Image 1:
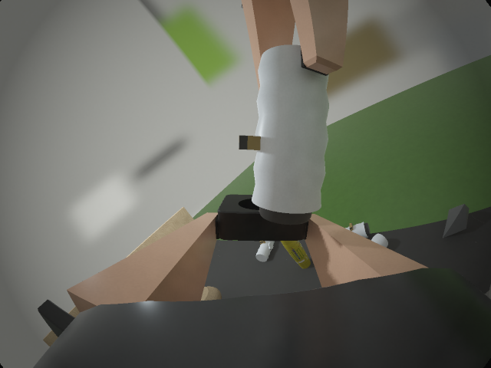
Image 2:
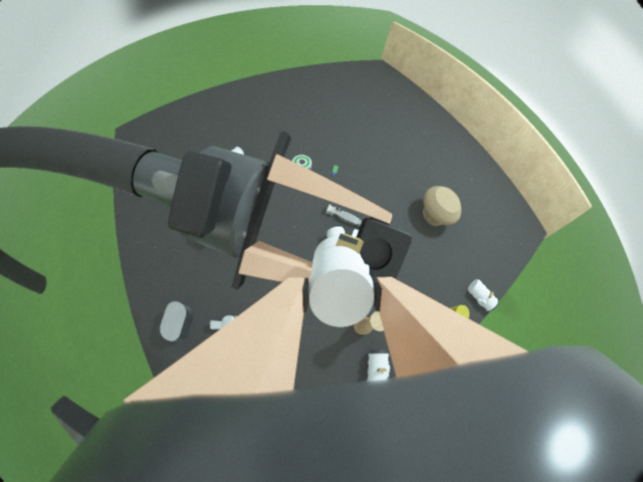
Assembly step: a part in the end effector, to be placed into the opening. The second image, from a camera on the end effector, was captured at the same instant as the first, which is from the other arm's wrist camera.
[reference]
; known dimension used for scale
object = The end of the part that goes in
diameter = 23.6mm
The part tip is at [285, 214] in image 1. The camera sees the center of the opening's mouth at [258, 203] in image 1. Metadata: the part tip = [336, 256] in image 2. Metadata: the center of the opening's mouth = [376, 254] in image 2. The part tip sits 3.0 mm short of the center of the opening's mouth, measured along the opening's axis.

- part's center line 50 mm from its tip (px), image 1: [293, 100]
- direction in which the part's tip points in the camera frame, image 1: [-0.05, 0.98, 0.19]
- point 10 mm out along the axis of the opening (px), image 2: [379, 257]
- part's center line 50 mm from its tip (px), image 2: [339, 283]
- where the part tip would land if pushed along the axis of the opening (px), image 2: [335, 255]
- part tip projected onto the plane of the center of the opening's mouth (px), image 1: [284, 221]
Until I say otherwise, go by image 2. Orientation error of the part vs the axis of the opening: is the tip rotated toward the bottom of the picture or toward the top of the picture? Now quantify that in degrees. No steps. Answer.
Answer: up, 2 deg
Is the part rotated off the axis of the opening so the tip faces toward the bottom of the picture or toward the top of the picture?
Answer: up
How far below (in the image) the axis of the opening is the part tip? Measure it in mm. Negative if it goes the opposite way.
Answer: 0.8
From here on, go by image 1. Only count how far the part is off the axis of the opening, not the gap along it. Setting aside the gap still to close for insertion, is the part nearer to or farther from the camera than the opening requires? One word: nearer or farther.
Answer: nearer
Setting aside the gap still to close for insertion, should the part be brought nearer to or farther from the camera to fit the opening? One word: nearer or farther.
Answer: farther
